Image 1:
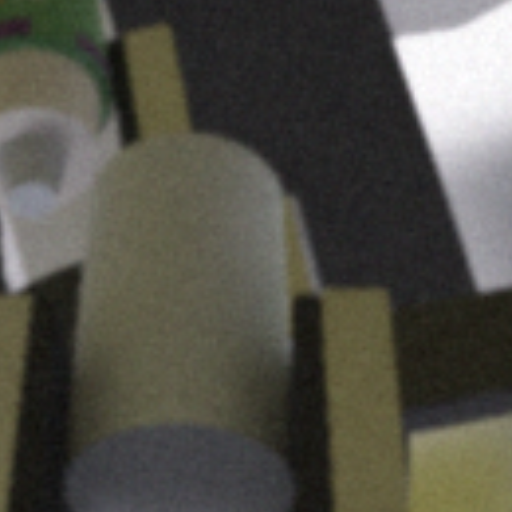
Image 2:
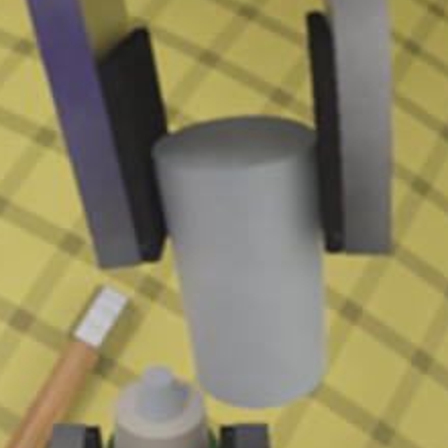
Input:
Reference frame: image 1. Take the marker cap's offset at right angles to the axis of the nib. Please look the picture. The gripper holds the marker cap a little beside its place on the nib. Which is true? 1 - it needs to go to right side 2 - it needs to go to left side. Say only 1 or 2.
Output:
2

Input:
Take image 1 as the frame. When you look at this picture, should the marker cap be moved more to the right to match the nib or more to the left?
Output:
left

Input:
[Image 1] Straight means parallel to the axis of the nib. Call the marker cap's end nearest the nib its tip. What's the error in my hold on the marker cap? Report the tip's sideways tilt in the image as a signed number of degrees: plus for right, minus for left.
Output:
8.4°

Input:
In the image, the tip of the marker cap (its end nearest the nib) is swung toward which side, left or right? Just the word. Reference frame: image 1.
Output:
right
